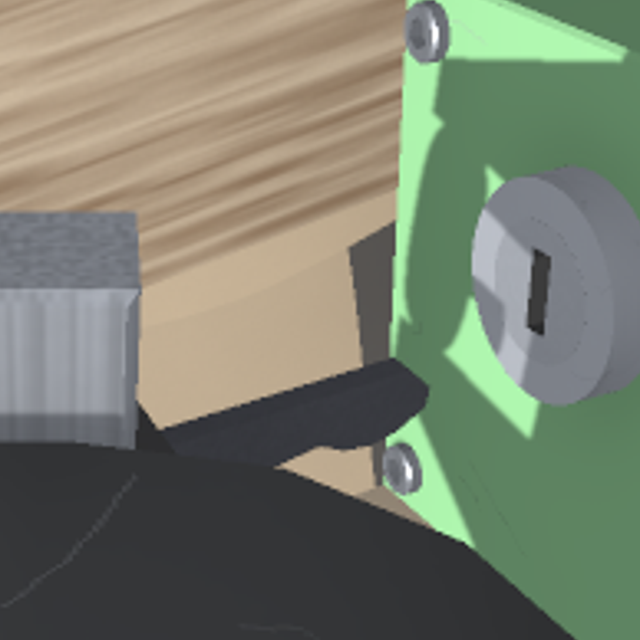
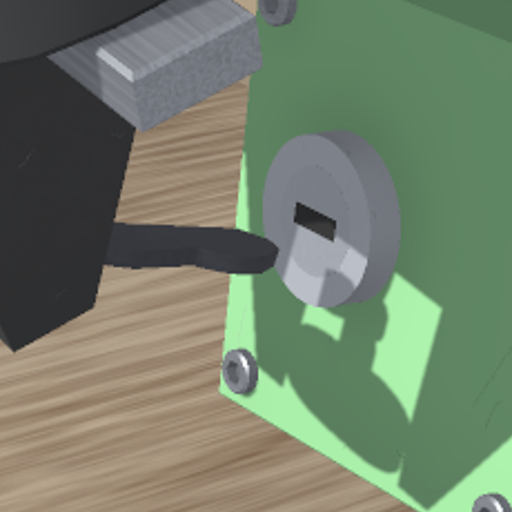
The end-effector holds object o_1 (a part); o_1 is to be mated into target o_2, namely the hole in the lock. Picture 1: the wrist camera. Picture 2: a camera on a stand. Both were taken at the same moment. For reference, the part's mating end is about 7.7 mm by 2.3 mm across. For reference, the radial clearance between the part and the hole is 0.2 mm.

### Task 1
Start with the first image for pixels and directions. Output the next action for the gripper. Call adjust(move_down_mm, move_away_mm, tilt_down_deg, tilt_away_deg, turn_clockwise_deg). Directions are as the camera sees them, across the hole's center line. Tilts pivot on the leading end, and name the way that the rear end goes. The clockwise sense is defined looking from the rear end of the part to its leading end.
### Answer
adjust(-5.9, -3.8, -2, 9, -9)
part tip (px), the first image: (419, 390)
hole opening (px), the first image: (538, 292)
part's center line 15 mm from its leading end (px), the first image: (288, 432)
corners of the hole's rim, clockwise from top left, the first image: (533, 246), (552, 257), (543, 338), (525, 326)
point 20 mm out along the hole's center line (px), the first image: (347, 341)
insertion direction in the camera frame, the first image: [0.92, -0.26, 0.29]
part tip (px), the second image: (271, 253)
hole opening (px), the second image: (315, 221)
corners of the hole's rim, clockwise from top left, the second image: (296, 201), (336, 221), (334, 242), (293, 222)
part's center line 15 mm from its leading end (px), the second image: (168, 249)
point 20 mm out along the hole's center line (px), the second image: (183, 241)
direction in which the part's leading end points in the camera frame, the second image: [0.81, -0.06, 0.58]
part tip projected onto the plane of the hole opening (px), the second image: (350, 240)
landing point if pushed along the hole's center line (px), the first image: (531, 360)
